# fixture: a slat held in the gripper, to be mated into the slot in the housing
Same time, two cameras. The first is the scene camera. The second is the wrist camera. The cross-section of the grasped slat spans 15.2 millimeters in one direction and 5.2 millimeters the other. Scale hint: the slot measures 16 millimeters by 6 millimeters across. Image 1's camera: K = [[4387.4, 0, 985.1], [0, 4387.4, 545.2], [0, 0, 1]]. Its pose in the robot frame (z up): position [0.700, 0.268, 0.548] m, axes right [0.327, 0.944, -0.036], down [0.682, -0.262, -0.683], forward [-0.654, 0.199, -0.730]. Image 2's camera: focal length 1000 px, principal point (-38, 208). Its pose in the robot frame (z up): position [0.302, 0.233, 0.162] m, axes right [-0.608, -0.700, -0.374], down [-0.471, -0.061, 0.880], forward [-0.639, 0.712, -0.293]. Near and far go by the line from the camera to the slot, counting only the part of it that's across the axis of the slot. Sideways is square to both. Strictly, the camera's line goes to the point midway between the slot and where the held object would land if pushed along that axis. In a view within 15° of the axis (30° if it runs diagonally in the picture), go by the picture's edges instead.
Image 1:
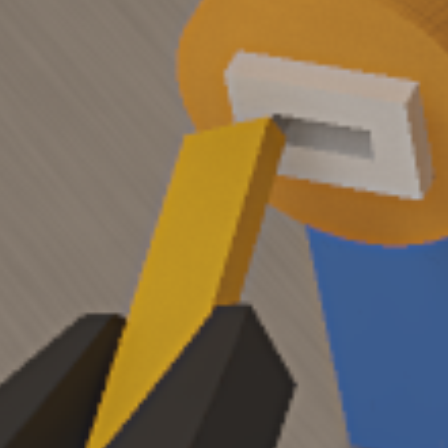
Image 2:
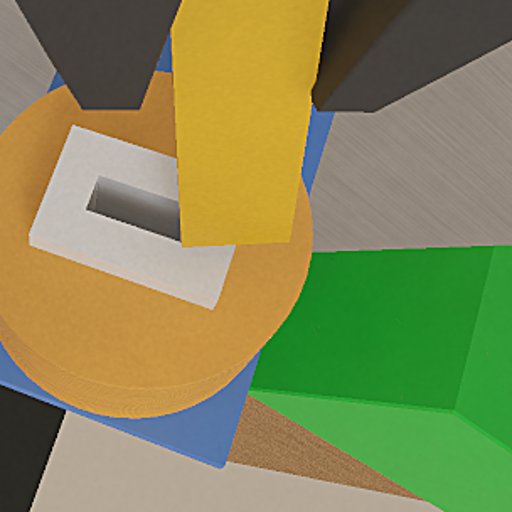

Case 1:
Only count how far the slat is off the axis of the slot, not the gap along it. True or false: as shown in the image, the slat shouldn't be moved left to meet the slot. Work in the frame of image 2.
False
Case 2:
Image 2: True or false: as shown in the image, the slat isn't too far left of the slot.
True
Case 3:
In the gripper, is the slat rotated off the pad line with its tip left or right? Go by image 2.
right
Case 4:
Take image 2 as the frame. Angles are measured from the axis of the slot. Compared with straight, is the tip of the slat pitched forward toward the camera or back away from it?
The tip is pitched forward toward the camera.
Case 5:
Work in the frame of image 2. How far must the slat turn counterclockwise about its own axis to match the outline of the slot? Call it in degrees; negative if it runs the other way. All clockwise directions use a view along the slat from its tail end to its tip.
-21
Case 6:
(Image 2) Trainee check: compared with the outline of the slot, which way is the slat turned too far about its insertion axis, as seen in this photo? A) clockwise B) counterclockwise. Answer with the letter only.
B
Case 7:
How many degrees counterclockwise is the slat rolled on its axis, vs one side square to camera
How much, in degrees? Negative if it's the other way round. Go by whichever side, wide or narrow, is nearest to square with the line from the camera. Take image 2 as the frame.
7
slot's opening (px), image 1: (323, 137)
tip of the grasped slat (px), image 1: (236, 136)
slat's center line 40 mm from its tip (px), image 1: (176, 333)
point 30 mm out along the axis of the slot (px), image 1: (245, 268)
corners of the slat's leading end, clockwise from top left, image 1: (185, 134), (269, 114), (287, 137), (203, 157)
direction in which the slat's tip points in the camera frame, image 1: [0.12, -0.78, 0.61]
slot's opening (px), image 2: (142, 209)
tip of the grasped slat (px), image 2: (233, 229)
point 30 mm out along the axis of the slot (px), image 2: (162, 125)
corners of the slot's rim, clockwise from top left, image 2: (98, 175), (199, 208), (187, 244), (85, 209)
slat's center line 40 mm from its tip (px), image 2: (241, 69)
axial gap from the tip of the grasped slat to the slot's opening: 2 mm
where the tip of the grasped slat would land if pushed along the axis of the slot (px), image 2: (230, 234)
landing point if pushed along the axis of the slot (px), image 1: (242, 125)
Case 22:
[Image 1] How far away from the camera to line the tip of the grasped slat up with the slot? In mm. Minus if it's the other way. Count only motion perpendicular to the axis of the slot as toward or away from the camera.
-7
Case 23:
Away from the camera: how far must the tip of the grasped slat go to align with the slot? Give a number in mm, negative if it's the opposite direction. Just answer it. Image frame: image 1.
-7
